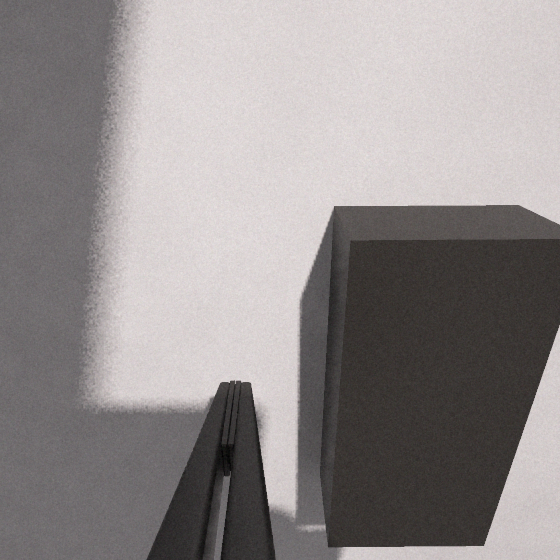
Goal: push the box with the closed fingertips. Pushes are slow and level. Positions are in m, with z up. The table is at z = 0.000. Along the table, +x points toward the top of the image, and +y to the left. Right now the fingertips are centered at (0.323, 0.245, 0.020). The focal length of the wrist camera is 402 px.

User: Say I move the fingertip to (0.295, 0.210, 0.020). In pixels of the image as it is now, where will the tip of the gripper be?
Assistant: (369, 473)

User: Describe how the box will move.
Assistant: It slides, and turns counterclockwise by about 20° (seen from above).

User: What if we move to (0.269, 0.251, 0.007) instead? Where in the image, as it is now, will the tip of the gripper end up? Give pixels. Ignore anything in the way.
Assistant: (229, 493)

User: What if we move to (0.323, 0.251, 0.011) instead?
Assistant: (217, 371)

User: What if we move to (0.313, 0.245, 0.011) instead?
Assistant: (241, 400)

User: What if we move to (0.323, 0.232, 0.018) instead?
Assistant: (290, 388)

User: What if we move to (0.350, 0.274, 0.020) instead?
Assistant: (99, 301)
